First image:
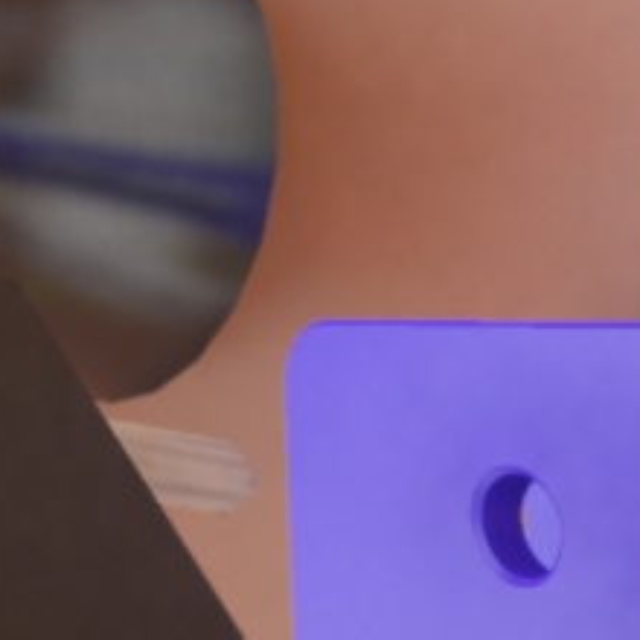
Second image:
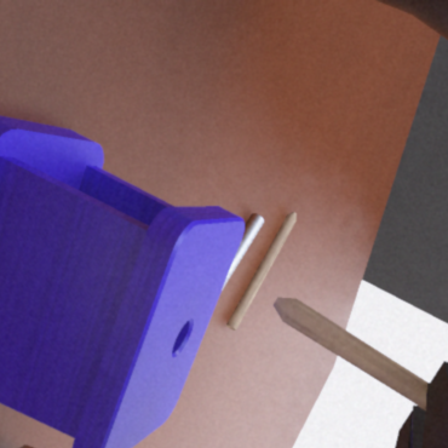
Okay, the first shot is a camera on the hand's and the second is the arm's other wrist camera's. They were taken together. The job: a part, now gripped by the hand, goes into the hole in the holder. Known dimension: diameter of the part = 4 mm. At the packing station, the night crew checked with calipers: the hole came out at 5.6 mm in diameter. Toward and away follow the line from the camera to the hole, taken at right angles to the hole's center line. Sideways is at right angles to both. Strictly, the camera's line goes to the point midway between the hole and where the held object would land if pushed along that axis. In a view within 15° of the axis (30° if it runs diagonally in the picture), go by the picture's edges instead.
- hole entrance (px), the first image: [515, 525]
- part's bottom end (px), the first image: [249, 481]
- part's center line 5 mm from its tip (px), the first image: [193, 471]
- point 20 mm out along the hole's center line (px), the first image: [254, 530]
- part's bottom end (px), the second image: [275, 301]
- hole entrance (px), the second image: [182, 338]
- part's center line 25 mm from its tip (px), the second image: [414, 388]
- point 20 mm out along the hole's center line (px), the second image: [303, 397]
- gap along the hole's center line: 10.2 mm
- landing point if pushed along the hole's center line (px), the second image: [212, 269]
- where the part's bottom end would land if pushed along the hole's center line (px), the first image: [369, 481]
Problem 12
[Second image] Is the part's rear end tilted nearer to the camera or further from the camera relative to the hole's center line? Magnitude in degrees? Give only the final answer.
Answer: further, 9°
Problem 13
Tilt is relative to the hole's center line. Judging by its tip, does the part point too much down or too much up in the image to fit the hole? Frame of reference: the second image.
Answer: up
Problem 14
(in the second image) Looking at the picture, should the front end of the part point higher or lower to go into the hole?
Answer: lower
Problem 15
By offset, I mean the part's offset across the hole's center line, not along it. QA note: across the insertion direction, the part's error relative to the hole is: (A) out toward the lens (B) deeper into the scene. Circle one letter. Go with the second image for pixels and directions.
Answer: A
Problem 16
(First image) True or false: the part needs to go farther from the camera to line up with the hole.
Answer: False
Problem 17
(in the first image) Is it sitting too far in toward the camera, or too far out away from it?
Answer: Too far out away from it
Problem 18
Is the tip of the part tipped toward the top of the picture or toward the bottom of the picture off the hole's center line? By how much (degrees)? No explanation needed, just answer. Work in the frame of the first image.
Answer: down, 6°
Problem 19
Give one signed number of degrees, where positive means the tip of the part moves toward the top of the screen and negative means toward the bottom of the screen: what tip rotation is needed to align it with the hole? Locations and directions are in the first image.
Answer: 6
